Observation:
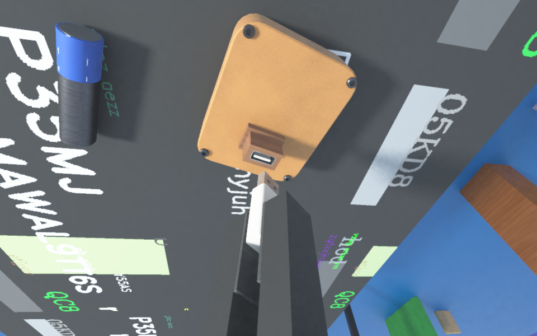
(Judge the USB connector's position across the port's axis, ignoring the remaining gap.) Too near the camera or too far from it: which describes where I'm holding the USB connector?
Too far from it.
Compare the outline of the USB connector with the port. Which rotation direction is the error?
Clockwise
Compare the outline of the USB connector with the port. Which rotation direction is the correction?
Counterclockwise
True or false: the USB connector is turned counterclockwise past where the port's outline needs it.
False
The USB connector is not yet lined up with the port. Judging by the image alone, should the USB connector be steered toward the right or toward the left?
Toward the left
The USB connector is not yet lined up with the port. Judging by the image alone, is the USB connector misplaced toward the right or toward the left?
Toward the right
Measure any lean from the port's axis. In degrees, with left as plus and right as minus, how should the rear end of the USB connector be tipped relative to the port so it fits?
-5.5°
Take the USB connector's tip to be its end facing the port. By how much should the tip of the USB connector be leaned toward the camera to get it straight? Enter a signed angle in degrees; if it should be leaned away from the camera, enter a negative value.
5.0°
